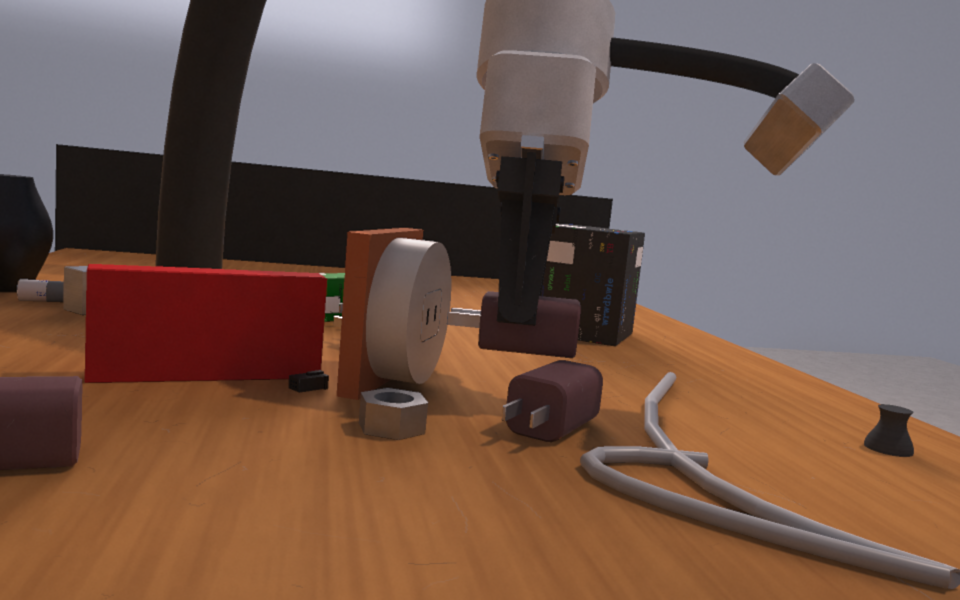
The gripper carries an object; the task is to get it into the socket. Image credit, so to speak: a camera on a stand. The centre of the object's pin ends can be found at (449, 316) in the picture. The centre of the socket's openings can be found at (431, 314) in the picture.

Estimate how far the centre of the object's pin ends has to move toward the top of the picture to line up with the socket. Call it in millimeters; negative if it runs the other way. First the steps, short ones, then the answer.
Tip at (449, 316), socket at (431, 314)
Gap along the axis ≈ 11.9 mm
Pushed straight in, it lands at (425, 313)
Its miss has a component of 1.2 px toward the top of the picture
Scale that way ≈ 2.0 px/mm
Offset = 1.2 / 2.0 = 0.6 mm
=> -0.6
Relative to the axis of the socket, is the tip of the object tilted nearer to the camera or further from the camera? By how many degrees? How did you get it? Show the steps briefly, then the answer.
If it were straight, the object would be seen about 75° from end-on
It's seen about 83° from end-on
Its rear end leans 83 - 75 = 8° further from the camera, so its tip points nearer to the camera
=> 8 degrees nearer
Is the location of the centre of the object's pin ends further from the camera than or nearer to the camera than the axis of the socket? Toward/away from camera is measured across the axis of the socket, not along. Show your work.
Tip at (449, 316), socket at (431, 314)
Gap along the axis ≈ 11.9 mm
Pushed straight in, it lands at (425, 313)
Its miss has a component of 5.8 px nearer to the camera
Scale that way ≈ 0.58 px/mm
Offset = 5.8 / 0.58 = 10.0 mm
=> nearer
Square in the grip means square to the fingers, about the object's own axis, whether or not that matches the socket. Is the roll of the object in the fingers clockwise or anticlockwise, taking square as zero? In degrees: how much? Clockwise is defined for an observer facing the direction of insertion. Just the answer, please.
17 degrees anticlockwise
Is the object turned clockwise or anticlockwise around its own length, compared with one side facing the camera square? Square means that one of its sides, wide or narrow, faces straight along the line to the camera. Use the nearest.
anticlockwise
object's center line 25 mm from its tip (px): (499, 321)
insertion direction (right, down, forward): [-0.97, -0.13, 0.22]
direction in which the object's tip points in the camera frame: [-0.99, -0.10, 0.08]
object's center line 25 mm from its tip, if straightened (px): (498, 322)
